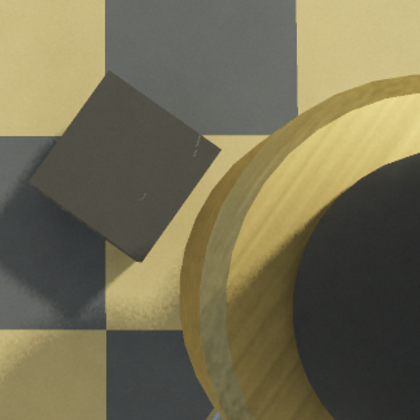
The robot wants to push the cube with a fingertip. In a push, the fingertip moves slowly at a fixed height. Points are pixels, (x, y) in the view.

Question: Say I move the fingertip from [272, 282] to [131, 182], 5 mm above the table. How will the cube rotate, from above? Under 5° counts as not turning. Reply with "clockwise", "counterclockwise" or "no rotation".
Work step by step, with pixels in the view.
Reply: In the view, it goes mostly left.
The center of mass is at [123, 172]. Projected to the push's height, it's at [122, 177].
The push's line passes through the center of mass.
Pushing left, through the center of mass, slides it with almost no turn.
Answer: no rotation
